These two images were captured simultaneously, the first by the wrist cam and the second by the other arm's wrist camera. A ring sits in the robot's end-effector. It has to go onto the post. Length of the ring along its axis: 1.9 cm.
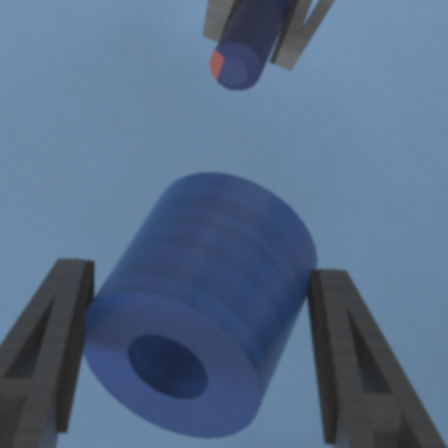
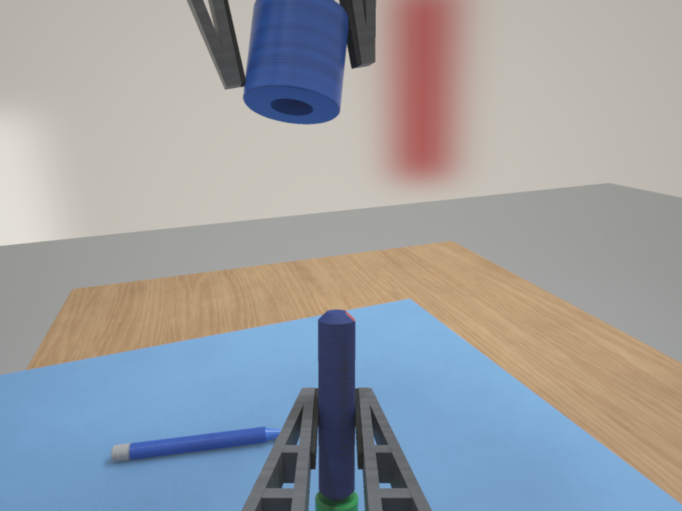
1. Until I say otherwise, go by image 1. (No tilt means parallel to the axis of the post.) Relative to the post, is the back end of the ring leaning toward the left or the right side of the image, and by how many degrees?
Toward the left side, 5 degrees

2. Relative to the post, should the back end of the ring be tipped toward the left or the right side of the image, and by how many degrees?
Toward the right side, 5 degrees

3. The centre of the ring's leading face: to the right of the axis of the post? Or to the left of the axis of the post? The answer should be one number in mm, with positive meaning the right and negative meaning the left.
8.9

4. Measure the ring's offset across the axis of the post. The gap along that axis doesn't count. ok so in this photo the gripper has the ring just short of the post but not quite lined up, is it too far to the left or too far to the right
too far to the right

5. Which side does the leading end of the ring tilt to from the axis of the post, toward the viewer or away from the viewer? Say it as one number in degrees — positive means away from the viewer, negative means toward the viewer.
-12

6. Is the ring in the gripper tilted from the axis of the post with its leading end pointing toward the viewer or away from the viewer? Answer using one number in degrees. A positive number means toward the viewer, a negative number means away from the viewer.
12
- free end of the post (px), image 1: (233,71)
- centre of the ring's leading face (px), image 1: (235,240)
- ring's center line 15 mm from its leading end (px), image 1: (182,338)
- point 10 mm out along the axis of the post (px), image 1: (218,101)
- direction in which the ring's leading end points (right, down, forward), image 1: [0.38, -0.47, 0.80]
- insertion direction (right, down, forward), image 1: [0.24, -0.34, 0.91]
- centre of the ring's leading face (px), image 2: (291,107)
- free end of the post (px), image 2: (336,311)
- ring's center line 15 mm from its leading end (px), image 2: (299,35)
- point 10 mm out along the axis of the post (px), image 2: (336,265)
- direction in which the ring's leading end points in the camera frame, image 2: [-0.10, 0.99, -0.09]
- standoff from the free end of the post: 42.1 mm
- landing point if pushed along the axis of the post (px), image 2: (293,314)
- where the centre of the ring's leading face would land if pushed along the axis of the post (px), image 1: (294,80)

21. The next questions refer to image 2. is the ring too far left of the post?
yes

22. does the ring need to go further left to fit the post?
no

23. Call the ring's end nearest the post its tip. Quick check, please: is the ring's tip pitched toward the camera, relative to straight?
Yes
